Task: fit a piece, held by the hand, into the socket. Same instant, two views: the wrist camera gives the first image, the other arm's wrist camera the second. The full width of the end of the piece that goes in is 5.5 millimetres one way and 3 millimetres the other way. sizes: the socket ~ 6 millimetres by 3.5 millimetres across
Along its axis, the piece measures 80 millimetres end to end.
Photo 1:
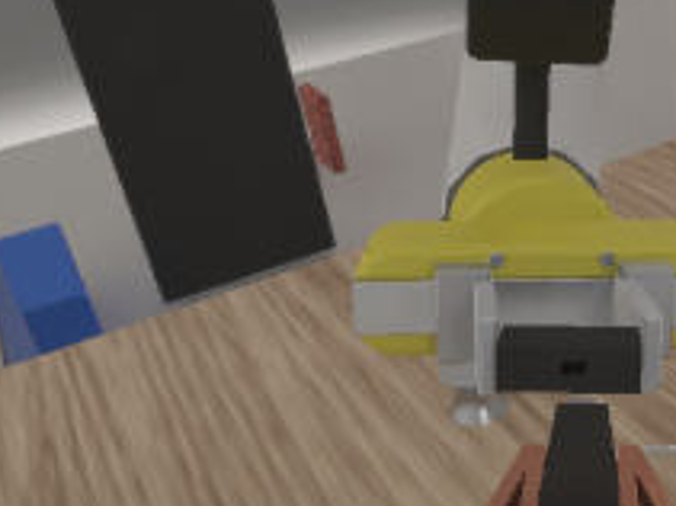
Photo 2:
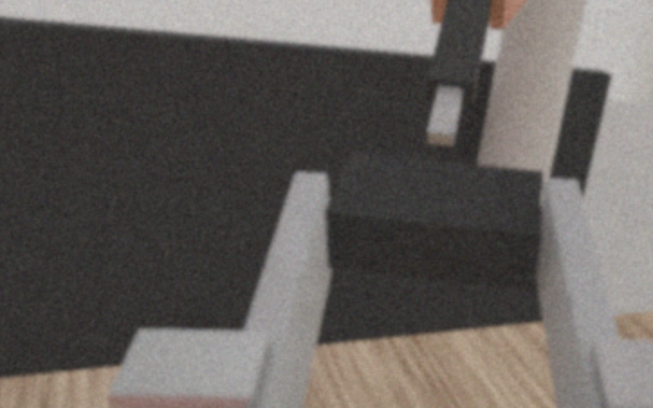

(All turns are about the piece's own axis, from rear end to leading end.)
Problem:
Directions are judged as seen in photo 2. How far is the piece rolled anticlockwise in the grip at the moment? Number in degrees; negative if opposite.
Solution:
0
